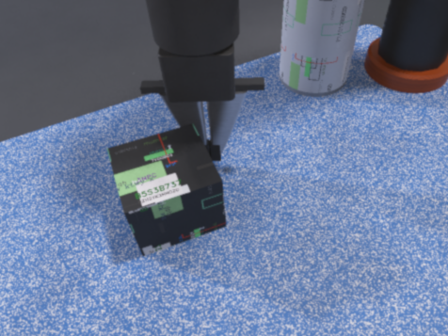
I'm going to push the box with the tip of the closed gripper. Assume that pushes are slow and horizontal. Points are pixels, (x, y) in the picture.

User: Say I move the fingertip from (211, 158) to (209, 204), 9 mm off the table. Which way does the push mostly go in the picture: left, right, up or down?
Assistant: down

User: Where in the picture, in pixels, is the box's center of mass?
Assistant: (168, 188)

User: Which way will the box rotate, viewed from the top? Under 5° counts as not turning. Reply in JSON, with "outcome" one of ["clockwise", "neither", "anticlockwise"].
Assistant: {"outcome": "clockwise"}
